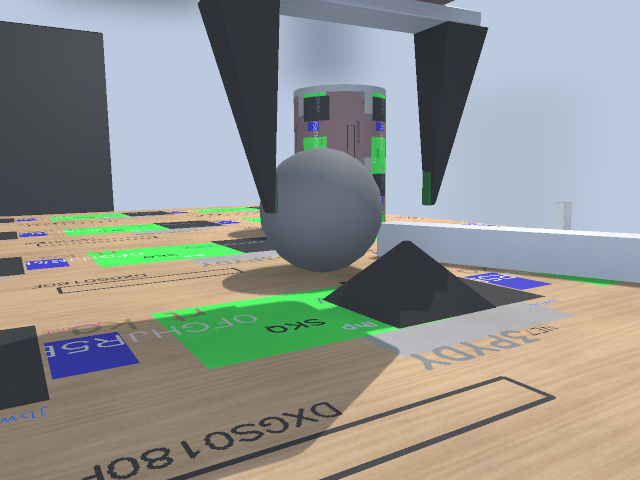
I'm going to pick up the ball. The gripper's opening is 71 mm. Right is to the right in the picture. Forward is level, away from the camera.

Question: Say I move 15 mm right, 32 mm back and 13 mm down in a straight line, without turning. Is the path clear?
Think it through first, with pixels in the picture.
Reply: Path of the gripper's tip: (356, 208) to (406, 252)
Height above the table: 31 mm to 18 mm
Nothing is in the way.
Answer: Yes.
